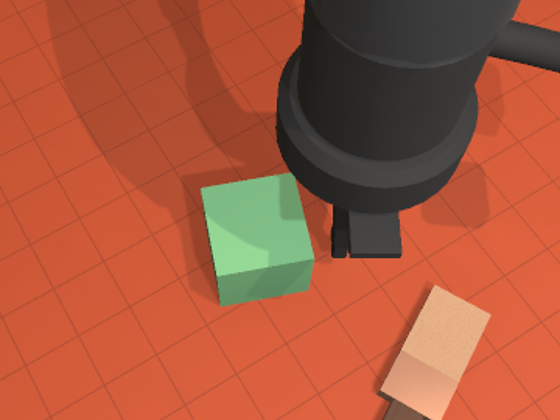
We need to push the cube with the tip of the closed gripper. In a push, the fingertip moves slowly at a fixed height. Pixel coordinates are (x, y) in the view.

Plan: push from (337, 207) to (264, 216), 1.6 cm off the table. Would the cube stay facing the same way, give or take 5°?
No
